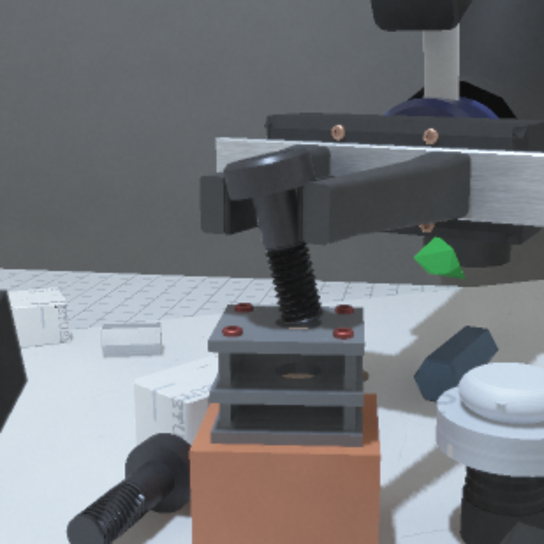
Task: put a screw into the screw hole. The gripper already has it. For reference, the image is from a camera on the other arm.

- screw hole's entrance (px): (298, 322)
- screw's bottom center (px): (302, 318)
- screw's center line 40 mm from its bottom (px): (269, 173)
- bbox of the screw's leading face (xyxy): [282, 311, 323, 325]
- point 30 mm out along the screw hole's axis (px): (298, 213)
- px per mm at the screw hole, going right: 3.7
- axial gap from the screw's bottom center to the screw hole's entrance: 1.7 mm
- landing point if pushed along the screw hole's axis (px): (302, 324)
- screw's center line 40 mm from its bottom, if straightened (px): (303, 169)
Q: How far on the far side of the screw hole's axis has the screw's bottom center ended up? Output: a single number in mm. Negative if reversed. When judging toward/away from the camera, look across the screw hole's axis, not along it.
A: -2.0
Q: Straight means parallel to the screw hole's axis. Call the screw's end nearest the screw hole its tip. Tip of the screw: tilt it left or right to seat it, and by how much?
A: Left by 13°
